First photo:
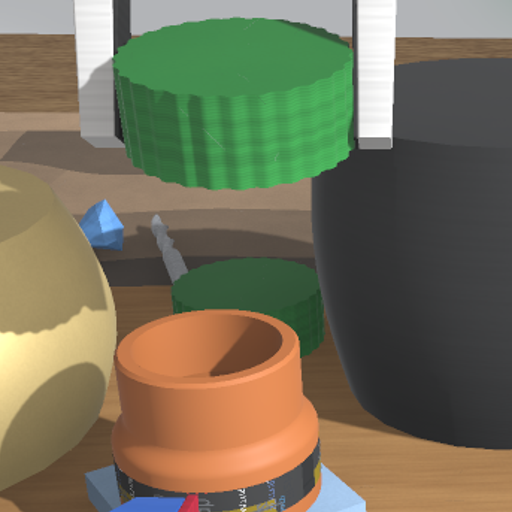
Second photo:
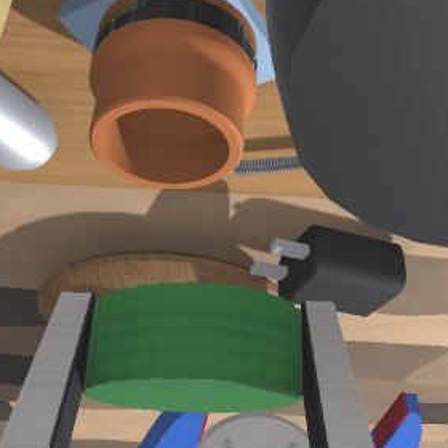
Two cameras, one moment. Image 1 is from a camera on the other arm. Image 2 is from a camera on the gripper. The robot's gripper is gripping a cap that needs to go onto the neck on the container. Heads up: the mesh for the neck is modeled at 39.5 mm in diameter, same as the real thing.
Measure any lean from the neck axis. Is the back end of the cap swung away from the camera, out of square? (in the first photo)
No

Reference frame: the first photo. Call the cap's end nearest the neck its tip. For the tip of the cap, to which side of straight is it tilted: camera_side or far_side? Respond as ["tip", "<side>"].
["tip", "far_side"]

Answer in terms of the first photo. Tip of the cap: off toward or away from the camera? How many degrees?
Away, 7.4°

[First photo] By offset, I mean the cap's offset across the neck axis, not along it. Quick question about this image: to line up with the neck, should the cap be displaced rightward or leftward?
It should be displaced leftward.

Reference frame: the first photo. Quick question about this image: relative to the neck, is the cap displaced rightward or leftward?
It's displaced rightward.
